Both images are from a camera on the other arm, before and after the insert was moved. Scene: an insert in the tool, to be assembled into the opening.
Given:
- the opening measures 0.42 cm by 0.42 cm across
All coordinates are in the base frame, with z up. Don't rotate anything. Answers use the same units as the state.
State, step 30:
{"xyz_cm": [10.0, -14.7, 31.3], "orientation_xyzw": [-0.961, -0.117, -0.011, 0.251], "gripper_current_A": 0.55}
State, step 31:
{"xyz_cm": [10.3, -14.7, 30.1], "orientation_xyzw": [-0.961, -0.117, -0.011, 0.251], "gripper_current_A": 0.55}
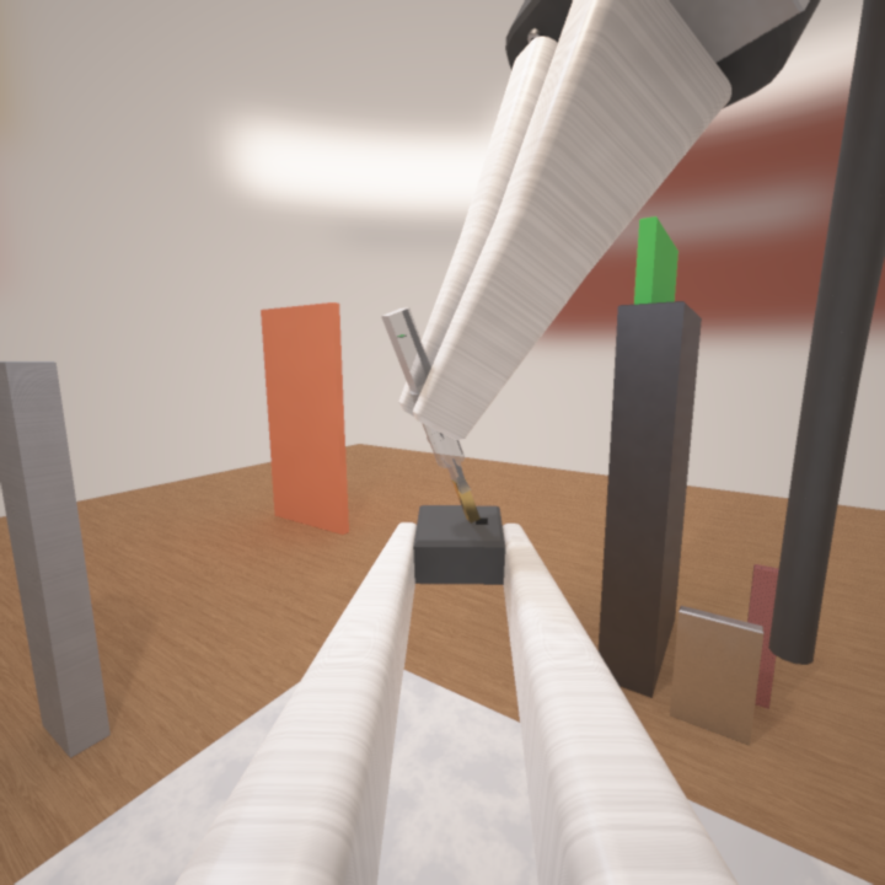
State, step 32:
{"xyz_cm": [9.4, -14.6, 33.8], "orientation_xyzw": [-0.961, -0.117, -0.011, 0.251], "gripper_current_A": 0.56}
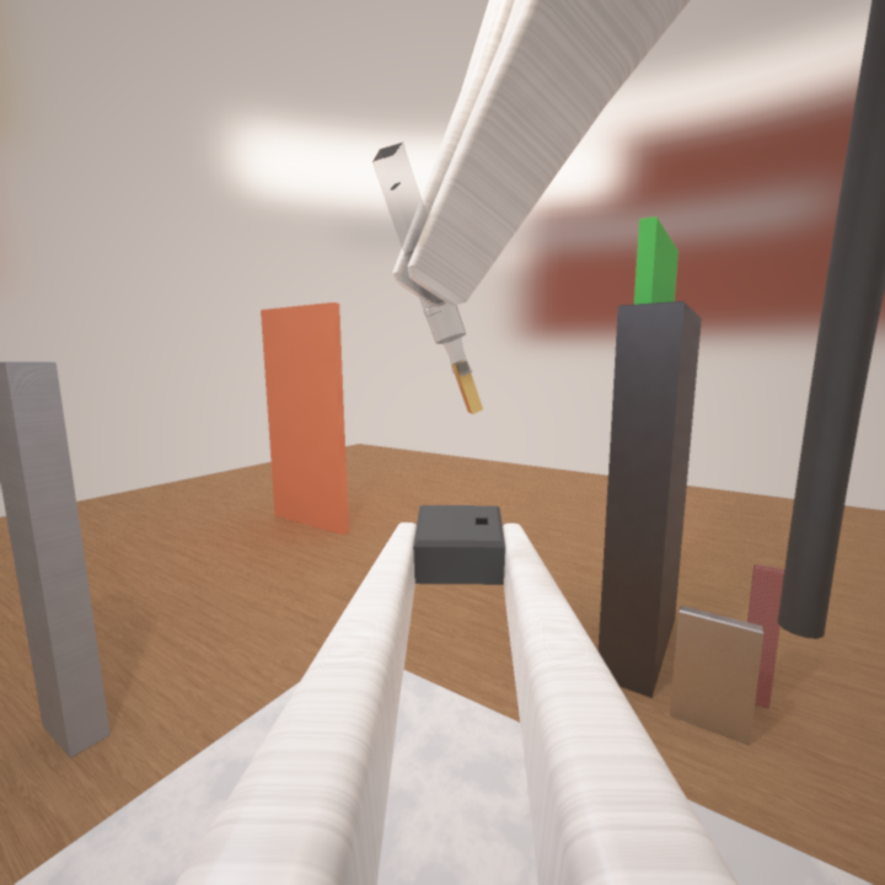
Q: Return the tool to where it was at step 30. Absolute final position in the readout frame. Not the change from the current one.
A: [10.0, -14.7, 31.3]
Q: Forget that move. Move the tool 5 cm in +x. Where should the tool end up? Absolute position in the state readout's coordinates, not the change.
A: [14.4, -14.6, 33.8]
